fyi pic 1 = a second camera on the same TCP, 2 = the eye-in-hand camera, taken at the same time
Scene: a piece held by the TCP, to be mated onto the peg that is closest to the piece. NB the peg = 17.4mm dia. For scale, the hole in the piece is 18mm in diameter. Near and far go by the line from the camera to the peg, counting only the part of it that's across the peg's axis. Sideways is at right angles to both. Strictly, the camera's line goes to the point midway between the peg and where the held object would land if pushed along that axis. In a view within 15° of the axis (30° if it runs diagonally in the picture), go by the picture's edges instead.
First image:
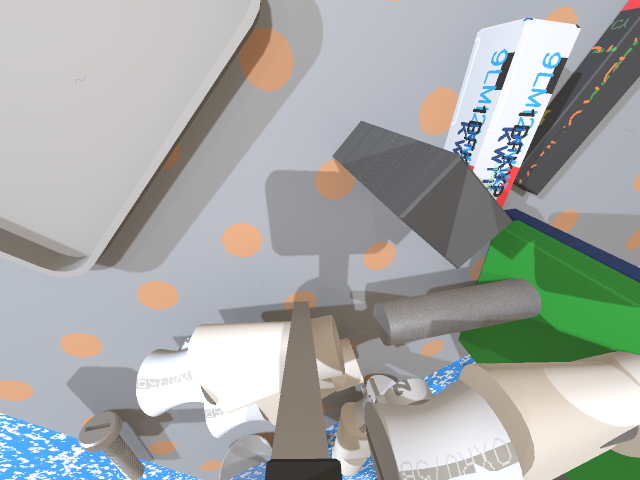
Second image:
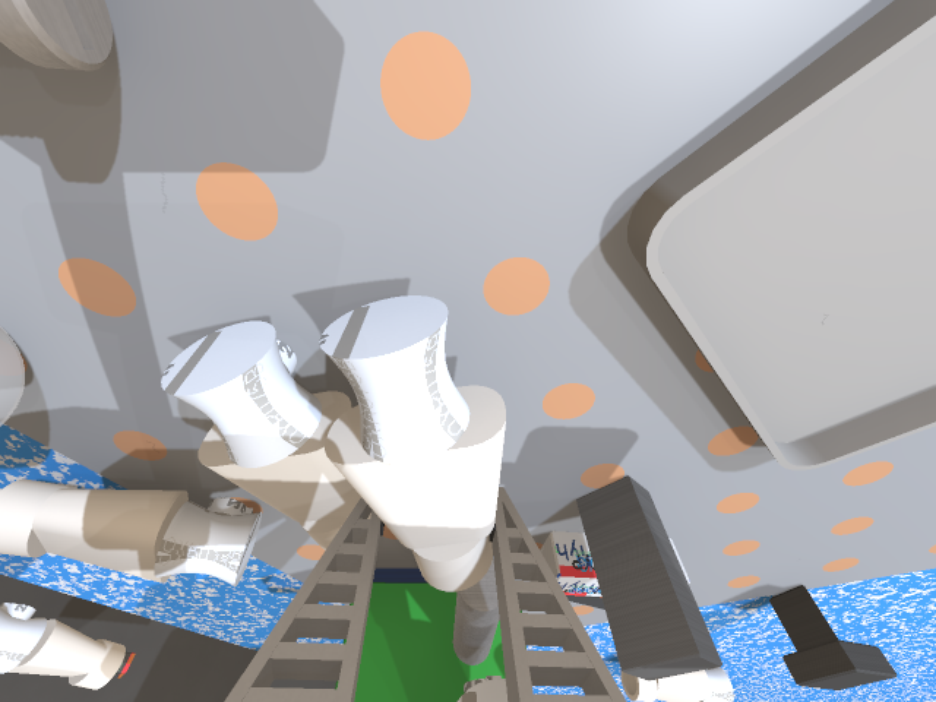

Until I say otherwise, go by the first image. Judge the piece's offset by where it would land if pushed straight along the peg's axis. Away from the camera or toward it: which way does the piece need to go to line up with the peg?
toward
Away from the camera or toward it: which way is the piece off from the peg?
away
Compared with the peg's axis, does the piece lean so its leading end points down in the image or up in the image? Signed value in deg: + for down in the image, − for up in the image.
-1
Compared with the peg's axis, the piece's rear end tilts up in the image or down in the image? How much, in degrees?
down, 1°
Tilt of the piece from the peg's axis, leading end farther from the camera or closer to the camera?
closer
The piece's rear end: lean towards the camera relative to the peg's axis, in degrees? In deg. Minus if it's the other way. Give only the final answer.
-15
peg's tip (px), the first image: (381, 323)
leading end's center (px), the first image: (338, 343)
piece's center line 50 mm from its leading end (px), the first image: (229, 366)
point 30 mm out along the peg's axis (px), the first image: (310, 337)
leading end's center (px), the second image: (455, 552)
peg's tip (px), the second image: (482, 582)
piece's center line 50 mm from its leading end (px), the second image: (420, 440)
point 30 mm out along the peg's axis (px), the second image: (490, 542)
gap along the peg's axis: 17.9 mm
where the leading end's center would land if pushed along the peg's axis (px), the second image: (454, 575)
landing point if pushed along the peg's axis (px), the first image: (377, 335)
